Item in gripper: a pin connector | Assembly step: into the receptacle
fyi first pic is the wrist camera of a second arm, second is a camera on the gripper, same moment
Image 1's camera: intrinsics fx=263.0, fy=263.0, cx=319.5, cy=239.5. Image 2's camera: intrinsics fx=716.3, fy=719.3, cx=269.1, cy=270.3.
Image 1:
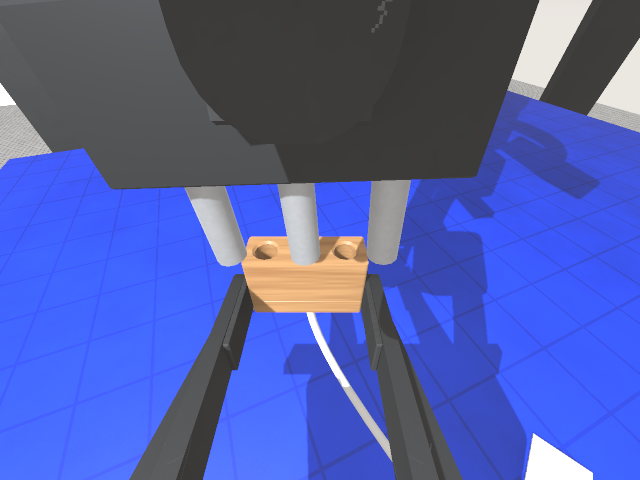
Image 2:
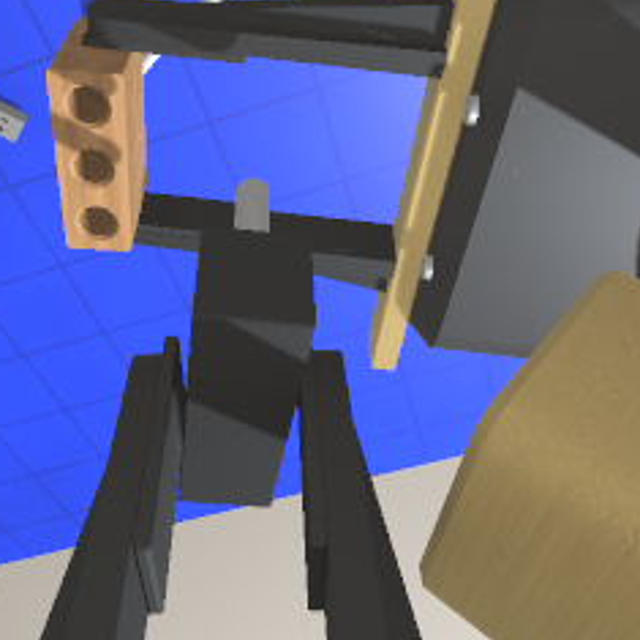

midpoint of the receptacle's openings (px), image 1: (305, 249)
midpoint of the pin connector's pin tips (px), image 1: (305, 254)
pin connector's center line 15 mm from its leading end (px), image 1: (293, 167)
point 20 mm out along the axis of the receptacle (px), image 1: (302, 192)
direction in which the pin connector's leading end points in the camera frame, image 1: [0.06, 0.75, 0.66]
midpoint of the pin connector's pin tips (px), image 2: (244, 255)
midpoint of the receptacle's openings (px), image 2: (92, 168)
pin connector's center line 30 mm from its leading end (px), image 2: (237, 419)
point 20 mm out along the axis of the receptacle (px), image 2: (68, 234)
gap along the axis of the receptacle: 25 mm
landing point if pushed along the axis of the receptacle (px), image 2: (247, 169)
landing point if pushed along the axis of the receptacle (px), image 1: (309, 335)
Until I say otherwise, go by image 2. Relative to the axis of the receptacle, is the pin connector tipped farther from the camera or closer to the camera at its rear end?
farther
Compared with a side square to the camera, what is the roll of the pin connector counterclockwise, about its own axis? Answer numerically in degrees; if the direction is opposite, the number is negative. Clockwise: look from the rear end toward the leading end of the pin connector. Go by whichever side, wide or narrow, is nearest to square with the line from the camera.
-4
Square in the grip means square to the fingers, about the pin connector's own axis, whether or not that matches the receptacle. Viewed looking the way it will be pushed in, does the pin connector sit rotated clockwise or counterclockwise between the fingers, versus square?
clockwise
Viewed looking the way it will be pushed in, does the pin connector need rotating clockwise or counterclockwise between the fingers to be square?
counterclockwise
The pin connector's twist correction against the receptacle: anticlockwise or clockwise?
The twist correction is anticlockwise.
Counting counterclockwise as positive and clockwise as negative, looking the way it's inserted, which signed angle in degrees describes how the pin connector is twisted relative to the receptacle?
-3°
